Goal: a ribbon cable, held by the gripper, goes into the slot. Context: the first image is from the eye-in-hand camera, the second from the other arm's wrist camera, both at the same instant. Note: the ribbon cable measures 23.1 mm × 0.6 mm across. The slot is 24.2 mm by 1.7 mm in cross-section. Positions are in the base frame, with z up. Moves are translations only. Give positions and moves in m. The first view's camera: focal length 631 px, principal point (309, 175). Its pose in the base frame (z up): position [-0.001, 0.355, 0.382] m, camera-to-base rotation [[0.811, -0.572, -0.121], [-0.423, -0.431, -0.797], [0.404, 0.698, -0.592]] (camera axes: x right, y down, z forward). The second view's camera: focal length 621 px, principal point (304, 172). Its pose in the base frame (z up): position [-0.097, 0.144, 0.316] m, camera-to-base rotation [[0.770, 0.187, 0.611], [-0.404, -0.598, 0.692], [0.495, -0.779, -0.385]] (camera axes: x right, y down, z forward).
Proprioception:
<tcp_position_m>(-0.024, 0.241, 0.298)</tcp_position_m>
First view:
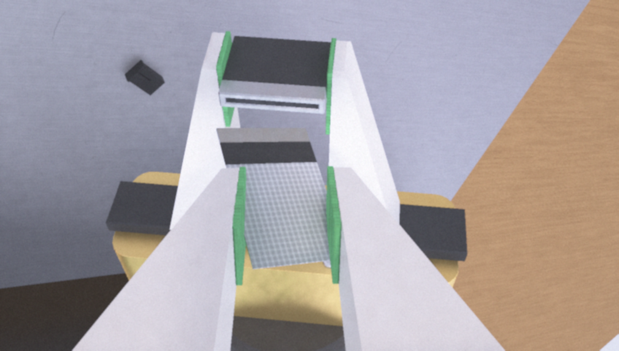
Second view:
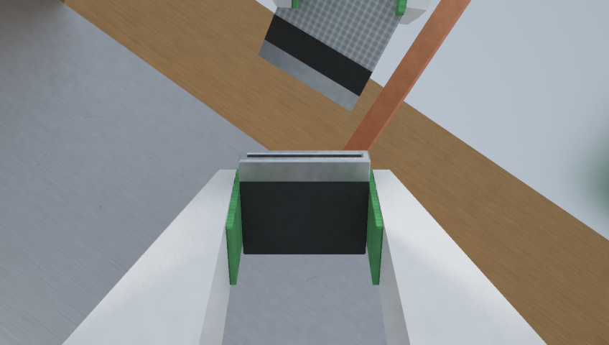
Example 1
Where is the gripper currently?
(-0.024, 0.241, 0.298)
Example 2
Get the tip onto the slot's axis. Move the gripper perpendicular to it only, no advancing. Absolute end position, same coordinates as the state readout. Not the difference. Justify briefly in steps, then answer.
Now at (-0.024, 0.241, 0.298)
Move by (-0.002, -0.005, 0.000)
x: -0.024 - 0.002 = -0.026
y: 0.241 - 0.005 = 0.236
z: 0.298 + 0.000 = 0.298
Final answer: (-0.026, 0.236, 0.298)
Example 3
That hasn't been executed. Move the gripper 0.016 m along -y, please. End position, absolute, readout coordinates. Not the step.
(-0.024, 0.225, 0.298)
